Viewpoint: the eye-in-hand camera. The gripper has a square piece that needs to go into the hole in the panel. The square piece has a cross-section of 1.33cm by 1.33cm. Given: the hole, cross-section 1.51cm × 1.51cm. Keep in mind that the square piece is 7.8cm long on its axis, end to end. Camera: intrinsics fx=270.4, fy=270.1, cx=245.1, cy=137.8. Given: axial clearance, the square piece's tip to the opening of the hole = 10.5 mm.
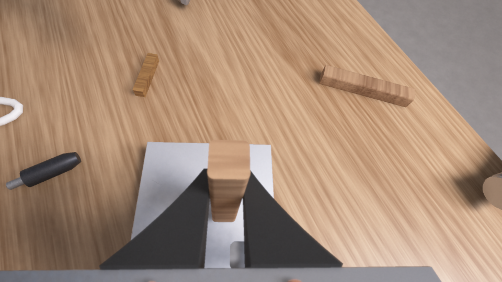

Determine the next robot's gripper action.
Move the square piece 11.8 mm right and 23.2 mm down in the image. Then slide it straight in.
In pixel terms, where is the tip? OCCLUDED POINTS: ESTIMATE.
(224, 210)
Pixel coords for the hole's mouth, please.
(243, 255)
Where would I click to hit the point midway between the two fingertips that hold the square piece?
(226, 174)
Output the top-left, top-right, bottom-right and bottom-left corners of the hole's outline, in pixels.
(230, 241), (255, 241), (256, 269), (229, 270)
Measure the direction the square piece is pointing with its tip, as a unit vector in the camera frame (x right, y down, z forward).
[-0.09, 0.45, 0.89]
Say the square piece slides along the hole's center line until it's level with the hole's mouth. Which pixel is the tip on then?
(224, 213)
